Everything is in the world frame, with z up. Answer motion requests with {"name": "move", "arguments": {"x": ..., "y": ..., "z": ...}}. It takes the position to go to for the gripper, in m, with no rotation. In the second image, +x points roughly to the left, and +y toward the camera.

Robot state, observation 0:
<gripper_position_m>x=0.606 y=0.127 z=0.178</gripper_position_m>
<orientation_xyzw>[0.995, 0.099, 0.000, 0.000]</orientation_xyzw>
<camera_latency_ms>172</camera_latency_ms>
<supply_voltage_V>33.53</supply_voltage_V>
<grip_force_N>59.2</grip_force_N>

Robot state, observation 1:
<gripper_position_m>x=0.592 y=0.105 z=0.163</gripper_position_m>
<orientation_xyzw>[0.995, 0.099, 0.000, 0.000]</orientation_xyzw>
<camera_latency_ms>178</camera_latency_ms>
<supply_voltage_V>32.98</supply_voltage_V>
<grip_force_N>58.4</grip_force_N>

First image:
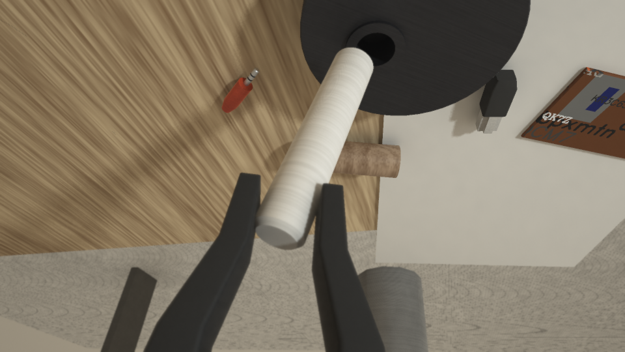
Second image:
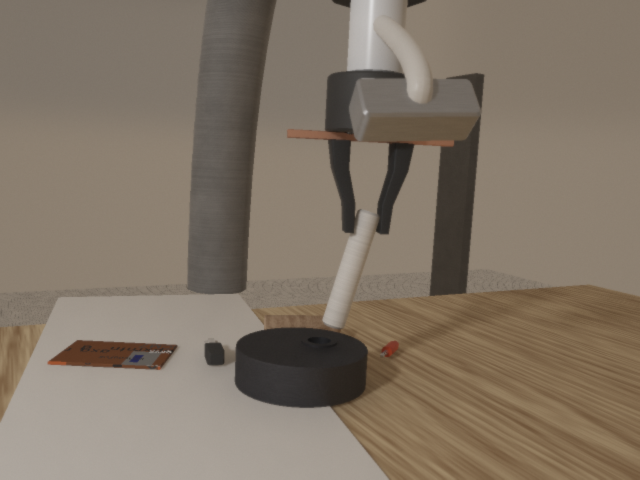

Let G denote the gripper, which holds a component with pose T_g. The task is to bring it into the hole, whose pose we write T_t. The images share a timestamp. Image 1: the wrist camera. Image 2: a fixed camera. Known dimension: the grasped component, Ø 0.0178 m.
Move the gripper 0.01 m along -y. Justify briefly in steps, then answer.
Now at x=0.592 y=0.105 z=0.163
Move by x=0.000 y=-0.010 z=0.000
x: 0.592 + 0.000 = 0.592
y: 0.105 - 0.010 = 0.095
z: 0.163 + 0.000 = 0.163
=> {"name": "move", "arguments": {"x": 0.592, "y": 0.095, "z": 0.163}}
